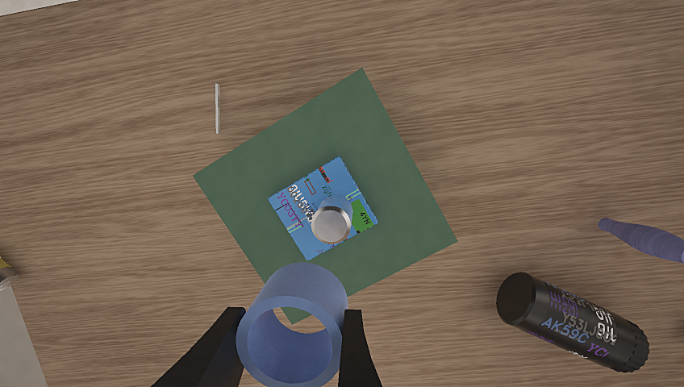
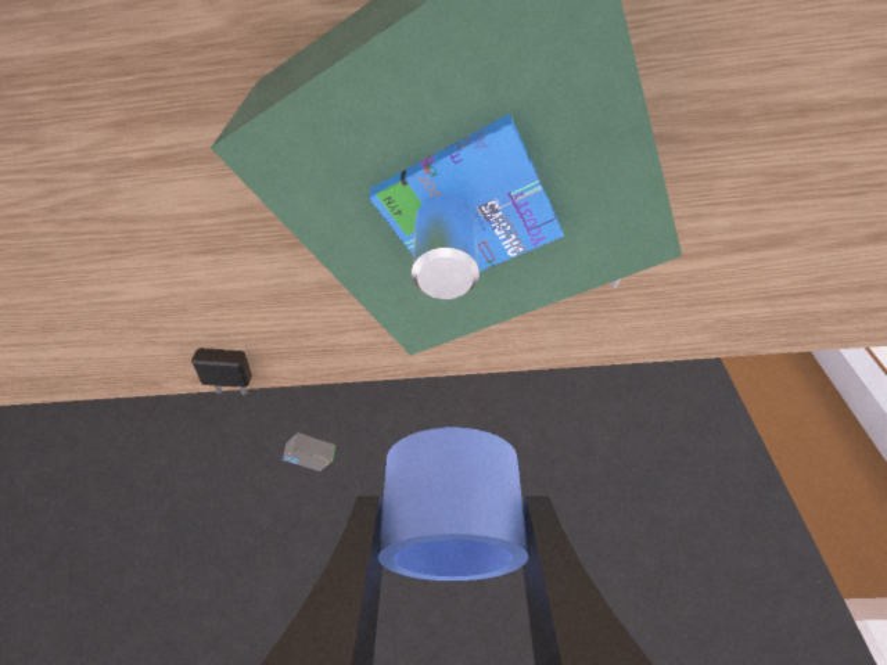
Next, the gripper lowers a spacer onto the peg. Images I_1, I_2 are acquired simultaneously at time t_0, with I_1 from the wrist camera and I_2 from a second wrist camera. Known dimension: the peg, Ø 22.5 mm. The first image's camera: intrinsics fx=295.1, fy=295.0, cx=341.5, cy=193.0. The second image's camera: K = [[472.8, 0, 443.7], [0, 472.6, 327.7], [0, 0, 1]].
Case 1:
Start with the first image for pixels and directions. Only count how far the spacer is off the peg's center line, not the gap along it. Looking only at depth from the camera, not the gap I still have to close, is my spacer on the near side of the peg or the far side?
It's on the far side.
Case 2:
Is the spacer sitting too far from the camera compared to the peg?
Yes
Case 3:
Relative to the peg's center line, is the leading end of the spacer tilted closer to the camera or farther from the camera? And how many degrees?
0°
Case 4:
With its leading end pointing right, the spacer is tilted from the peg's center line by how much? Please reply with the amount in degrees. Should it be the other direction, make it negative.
0
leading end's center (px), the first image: (304, 302)
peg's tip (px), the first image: (330, 226)
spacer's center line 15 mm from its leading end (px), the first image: (294, 331)
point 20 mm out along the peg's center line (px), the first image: (326, 238)
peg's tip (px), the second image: (445, 278)
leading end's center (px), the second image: (451, 460)
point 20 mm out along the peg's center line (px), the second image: (445, 322)
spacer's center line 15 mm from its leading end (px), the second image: (452, 528)
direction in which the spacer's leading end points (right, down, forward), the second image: [0.00, -0.74, 0.67]
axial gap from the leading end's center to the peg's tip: 67.9 mm
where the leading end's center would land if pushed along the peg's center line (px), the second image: (449, 266)
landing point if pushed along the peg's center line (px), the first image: (328, 235)
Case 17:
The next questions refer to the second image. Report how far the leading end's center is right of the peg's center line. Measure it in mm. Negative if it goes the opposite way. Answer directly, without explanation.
1.4
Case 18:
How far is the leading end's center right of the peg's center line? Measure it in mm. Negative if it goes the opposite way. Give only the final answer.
1.4
